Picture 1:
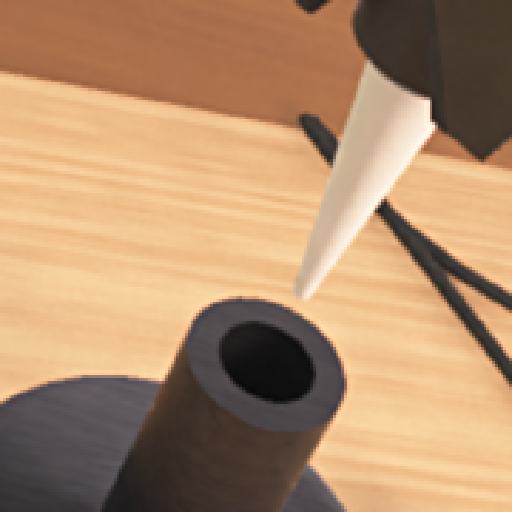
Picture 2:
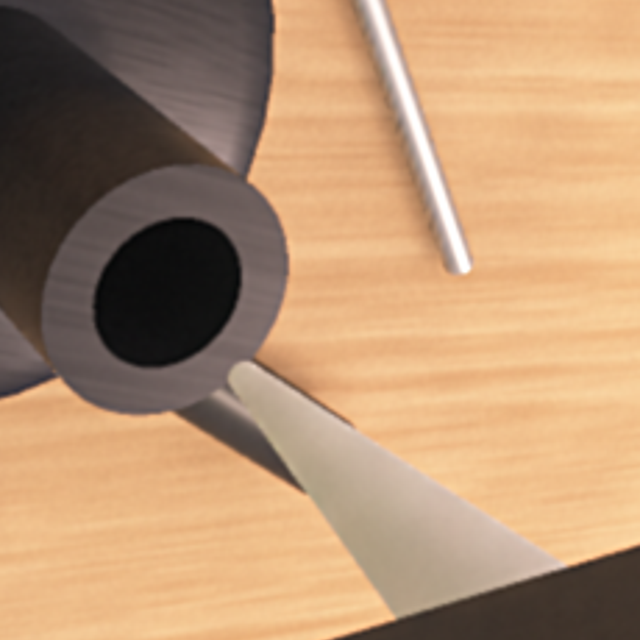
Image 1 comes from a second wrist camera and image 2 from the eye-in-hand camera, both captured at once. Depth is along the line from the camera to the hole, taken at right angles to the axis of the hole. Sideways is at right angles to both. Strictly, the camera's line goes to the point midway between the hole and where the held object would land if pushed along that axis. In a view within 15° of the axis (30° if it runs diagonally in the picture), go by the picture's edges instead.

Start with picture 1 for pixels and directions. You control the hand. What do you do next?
It's lined up and straight, so push it straight in.
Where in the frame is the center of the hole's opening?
(267,362)
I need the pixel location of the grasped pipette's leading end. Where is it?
(301,292)
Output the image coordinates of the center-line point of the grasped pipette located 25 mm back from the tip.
(411,78)
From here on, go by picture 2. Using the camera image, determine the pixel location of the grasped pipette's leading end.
(242,375)
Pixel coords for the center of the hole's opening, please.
(168,294)
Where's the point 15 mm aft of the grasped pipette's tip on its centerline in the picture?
(396,522)
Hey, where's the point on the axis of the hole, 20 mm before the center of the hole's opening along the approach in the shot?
(354,470)
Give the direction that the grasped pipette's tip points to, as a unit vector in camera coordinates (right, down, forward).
[-0.45, -0.47, 0.76]
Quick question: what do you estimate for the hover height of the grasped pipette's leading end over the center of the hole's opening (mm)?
9.4 mm
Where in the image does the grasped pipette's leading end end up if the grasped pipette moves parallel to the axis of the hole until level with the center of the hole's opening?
(162,298)
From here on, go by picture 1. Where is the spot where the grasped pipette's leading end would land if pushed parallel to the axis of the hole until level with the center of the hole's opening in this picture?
(263,363)
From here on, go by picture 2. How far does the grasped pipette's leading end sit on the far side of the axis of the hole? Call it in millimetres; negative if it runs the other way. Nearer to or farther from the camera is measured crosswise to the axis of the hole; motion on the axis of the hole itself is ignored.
-0.1
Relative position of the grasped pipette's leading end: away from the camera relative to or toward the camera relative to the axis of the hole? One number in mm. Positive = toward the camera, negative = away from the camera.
+0.1
